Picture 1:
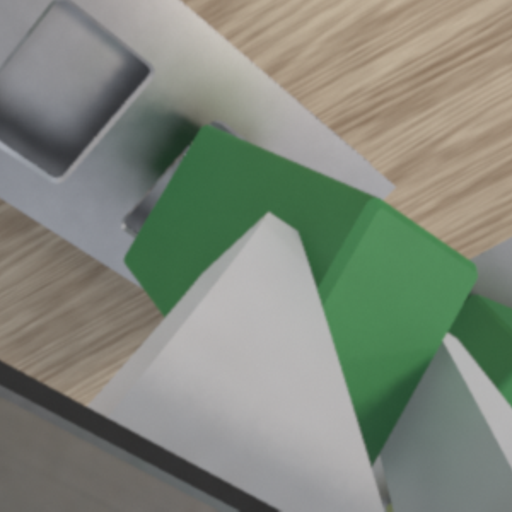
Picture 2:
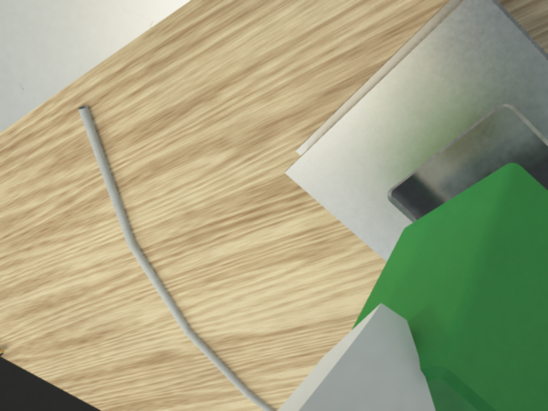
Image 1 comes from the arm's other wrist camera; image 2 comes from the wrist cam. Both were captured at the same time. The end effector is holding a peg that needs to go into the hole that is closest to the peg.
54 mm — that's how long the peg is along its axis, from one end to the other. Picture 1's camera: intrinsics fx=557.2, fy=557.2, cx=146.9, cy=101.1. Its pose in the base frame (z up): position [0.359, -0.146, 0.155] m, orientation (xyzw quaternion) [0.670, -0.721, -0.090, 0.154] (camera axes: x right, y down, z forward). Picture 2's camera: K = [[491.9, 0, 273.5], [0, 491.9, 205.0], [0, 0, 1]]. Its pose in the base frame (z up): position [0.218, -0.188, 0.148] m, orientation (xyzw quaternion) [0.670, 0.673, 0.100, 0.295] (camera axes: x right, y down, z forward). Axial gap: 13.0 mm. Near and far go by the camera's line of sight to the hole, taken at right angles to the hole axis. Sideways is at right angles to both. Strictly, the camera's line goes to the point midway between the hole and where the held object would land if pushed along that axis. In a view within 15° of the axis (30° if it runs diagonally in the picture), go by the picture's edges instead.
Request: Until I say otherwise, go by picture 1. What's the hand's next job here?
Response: Tilt the peg's tail end 17° left and 4° farther from the camera, pivoting on its leading end. Twist it 4° clockwise, as seen from its tail end. Move the peg 1.5 mm right and 5.3 mm farther from the camera. Then slide it straight in.
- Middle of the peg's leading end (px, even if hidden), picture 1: (205, 215)
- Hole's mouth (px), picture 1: (207, 203)
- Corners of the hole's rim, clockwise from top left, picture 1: (216, 121), (292, 181), (199, 277), (121, 225)
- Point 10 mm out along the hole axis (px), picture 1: (215, 224)
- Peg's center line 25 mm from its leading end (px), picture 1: (263, 260)
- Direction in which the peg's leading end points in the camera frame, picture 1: [-0.35, -0.16, 0.92]
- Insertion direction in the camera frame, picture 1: [-0.10, -0.34, 0.94]
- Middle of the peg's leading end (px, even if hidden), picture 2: (493, 234)
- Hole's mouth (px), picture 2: (478, 188)
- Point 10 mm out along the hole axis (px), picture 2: (481, 209)
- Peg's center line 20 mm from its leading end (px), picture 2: (472, 294)
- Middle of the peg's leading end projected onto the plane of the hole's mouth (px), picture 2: (488, 205)
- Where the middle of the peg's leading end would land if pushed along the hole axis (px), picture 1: (195, 188)

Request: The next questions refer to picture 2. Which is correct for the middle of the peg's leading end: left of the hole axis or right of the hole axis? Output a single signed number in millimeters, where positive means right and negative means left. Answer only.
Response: 1.7

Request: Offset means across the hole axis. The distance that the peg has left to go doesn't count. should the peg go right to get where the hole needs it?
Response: no

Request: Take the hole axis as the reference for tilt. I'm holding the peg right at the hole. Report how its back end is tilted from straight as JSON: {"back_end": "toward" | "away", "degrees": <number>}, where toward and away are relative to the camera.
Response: {"back_end": "away", "degrees": 4}
